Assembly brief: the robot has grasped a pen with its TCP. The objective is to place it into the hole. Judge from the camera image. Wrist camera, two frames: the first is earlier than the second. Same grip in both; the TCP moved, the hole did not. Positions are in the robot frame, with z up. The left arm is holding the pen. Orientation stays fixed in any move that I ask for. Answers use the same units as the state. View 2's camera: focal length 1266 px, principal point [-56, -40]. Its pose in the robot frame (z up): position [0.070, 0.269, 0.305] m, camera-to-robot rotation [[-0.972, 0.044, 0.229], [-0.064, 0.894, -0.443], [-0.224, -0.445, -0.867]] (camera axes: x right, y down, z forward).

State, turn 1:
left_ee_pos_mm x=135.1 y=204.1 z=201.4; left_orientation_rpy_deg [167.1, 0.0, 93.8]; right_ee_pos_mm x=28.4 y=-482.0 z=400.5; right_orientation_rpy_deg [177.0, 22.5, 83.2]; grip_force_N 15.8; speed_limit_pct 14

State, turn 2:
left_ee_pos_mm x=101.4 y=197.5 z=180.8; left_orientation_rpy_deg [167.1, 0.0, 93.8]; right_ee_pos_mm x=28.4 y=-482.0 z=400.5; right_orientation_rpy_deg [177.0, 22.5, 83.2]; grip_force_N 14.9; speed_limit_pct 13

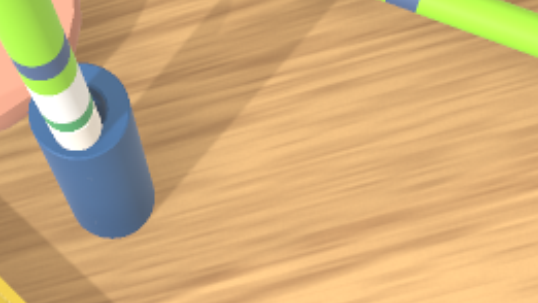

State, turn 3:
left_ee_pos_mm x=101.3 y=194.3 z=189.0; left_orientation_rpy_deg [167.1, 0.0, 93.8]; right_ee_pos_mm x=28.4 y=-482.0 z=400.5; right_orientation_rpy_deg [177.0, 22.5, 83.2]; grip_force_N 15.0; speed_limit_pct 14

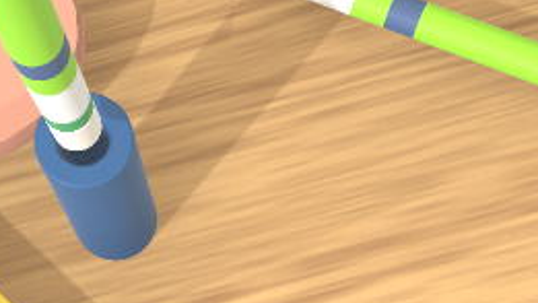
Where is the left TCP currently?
x=101.3 y=194.3 z=189.0
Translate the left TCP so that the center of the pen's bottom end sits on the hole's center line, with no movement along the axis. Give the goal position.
x=101.4 y=193.6 z=189.0
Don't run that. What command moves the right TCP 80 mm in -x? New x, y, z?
x=-51.6 y=-482.0 z=400.5
